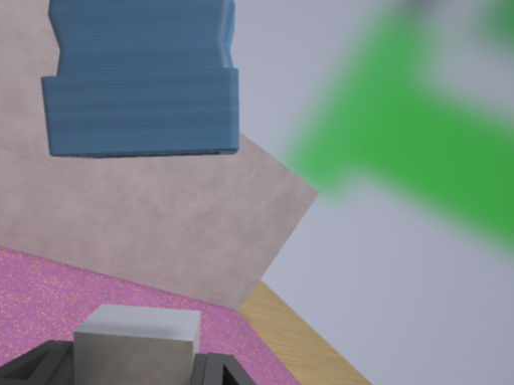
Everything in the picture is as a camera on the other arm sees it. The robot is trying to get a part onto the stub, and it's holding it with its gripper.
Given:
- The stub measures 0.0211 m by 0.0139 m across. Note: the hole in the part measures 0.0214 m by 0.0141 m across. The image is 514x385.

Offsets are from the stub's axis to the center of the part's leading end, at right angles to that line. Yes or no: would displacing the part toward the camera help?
No

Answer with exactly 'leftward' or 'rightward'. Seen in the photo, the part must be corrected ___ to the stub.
leftward

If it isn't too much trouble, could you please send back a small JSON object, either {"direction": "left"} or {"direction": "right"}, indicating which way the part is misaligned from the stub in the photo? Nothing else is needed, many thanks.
{"direction": "right"}

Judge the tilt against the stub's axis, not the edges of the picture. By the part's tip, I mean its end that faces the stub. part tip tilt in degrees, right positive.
4.3

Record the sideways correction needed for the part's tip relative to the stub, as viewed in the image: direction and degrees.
Left, 4.3°

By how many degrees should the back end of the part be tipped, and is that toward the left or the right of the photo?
4.3°, toward the right.
